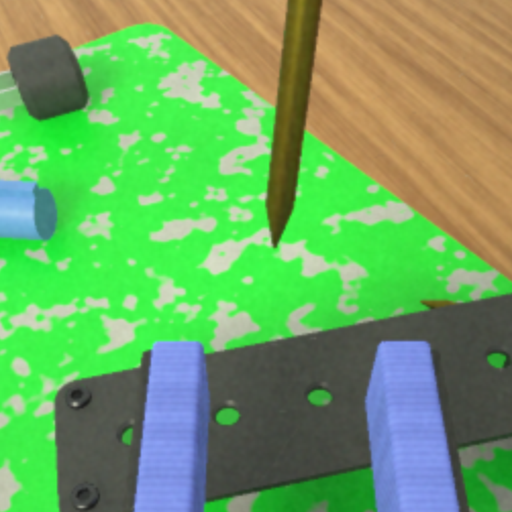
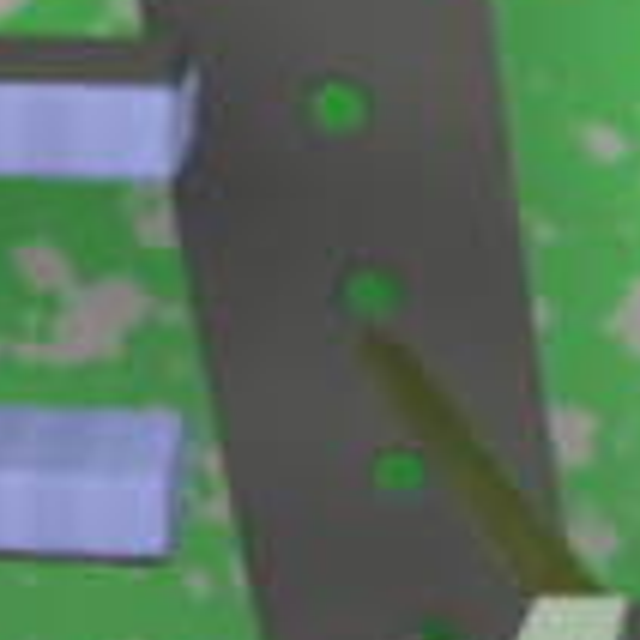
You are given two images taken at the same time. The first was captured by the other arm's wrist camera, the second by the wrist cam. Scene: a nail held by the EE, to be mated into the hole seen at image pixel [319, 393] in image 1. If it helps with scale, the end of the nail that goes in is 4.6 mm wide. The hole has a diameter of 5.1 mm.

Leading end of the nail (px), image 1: (274, 247)
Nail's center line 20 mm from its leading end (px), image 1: (290, 116)
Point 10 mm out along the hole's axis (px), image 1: (320, 365)
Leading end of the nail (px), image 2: (360, 329)
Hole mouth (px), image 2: (367, 296)
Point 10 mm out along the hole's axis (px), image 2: (367, 321)
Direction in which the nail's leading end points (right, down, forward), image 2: [-0.49, -0.47, 0.73]
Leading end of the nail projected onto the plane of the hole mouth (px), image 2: (363, 221)
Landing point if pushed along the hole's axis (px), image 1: (282, 398)
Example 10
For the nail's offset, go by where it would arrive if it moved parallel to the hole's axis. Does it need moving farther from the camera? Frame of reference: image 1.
Yes.
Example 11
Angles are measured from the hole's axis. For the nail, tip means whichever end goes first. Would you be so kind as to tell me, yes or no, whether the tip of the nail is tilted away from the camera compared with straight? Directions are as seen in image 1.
No
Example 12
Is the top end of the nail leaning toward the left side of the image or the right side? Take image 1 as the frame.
Right side
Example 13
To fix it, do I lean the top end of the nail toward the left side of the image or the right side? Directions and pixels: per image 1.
Left side
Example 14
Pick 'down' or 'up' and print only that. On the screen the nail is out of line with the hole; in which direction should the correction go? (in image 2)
down
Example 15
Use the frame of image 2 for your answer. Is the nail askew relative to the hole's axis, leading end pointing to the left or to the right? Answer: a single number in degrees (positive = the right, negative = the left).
-18
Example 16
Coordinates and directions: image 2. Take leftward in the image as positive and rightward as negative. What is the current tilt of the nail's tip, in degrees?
18°
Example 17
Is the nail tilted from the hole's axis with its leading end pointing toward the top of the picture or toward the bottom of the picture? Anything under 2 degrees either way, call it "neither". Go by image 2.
Up
